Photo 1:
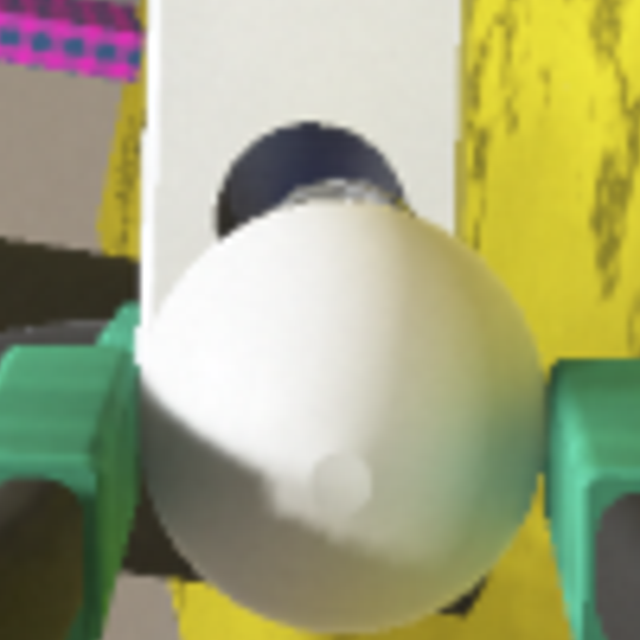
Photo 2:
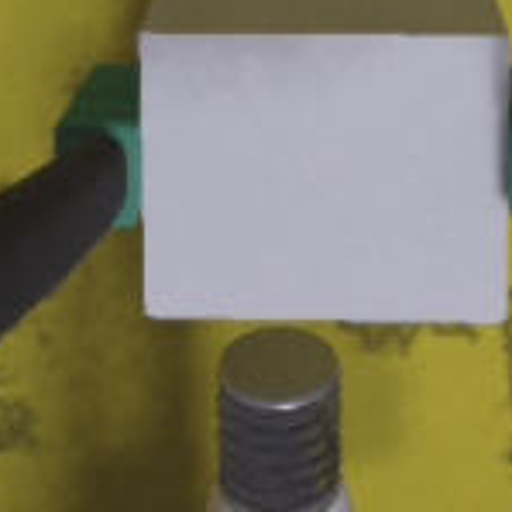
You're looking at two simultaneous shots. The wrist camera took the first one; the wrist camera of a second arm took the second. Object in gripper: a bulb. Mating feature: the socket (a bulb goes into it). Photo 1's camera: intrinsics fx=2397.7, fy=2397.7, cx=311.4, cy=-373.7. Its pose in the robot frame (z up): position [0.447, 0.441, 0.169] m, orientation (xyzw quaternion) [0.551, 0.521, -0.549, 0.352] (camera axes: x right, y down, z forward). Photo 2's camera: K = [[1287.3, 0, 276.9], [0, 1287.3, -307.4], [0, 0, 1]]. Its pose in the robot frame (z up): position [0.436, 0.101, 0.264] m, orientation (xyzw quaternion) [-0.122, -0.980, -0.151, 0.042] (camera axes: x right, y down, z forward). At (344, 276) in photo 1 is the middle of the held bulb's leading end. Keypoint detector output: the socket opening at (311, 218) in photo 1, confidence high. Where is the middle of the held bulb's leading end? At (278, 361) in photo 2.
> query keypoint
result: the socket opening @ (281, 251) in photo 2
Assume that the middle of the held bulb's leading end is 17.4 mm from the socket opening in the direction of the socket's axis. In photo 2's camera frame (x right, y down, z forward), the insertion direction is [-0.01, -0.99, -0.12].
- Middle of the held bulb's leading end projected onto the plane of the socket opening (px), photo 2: (278, 238)
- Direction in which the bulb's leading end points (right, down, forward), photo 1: [0.02, 0.00, 1.00]
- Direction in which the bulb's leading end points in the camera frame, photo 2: [-0.01, -0.99, -0.12]
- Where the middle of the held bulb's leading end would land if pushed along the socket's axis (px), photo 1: (345, 225)
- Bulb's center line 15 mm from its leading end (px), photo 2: (279, 464)
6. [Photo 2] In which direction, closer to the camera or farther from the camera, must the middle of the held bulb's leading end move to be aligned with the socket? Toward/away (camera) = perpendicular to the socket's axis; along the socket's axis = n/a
Closer
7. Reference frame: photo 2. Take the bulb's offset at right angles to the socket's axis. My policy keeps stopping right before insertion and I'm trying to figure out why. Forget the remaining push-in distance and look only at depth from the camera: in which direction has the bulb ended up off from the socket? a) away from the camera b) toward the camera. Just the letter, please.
a
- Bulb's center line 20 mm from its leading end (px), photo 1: (343, 346)
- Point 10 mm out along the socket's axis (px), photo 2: (281, 323)
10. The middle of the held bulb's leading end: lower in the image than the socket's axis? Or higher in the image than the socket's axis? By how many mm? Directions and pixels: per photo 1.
0.6 mm lower
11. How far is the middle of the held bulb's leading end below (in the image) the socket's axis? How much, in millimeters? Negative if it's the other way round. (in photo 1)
0.6
